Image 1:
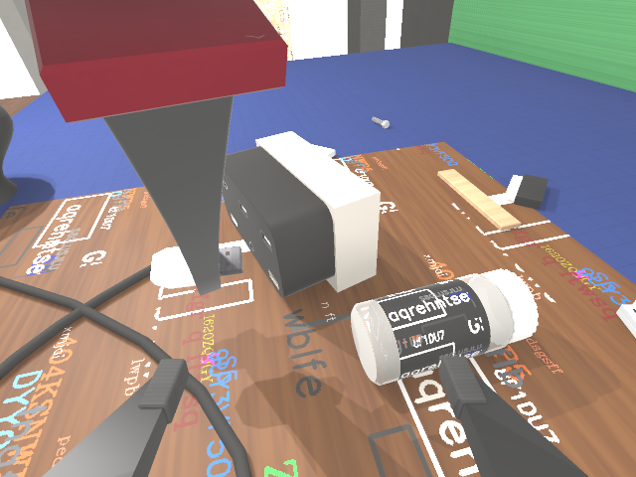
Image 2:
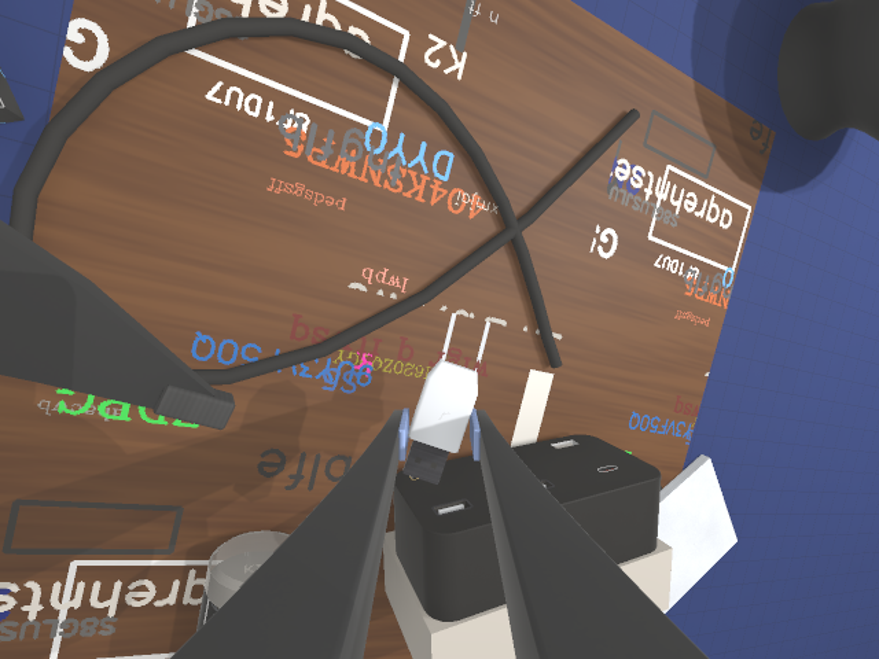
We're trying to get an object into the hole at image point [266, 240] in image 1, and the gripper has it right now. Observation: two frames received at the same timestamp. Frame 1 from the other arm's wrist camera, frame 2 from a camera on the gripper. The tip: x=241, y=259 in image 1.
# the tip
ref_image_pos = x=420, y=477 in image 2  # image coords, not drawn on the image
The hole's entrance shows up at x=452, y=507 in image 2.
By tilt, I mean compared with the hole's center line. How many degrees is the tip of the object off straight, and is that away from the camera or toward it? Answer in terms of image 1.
16.6°, toward the camera

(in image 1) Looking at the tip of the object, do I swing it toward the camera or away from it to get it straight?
Away

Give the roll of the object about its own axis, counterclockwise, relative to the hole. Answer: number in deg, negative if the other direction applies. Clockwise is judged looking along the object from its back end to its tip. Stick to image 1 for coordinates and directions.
-22.4

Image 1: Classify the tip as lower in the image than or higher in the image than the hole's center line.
Lower

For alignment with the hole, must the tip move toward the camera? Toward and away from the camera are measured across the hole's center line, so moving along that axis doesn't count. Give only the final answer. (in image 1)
No

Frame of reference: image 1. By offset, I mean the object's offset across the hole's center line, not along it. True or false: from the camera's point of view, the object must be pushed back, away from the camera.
True

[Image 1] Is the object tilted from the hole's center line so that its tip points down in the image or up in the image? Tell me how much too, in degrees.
Down, 13.7 deg

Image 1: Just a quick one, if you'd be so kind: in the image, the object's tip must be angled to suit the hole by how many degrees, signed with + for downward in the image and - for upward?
-13.7°
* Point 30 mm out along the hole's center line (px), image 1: x=207, y=262
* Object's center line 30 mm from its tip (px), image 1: x=173, y=267
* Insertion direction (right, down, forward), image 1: [0.87, -0.34, 0.37]
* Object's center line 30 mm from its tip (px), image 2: x=450, y=389
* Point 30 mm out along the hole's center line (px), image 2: x=450, y=425
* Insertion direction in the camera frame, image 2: [0.02, 0.99, 0.16]
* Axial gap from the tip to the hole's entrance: 16.6 mm
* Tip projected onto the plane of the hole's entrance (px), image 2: x=421, y=524
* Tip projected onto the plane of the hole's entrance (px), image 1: x=275, y=246

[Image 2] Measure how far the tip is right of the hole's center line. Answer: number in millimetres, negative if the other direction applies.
-10.6
